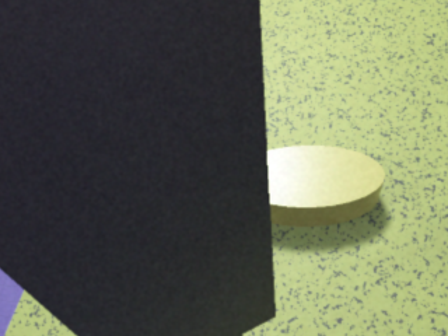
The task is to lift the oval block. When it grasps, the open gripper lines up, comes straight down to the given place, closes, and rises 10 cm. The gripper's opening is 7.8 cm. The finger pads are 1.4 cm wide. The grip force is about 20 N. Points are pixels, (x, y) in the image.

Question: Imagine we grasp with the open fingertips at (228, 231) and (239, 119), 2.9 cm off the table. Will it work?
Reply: No.
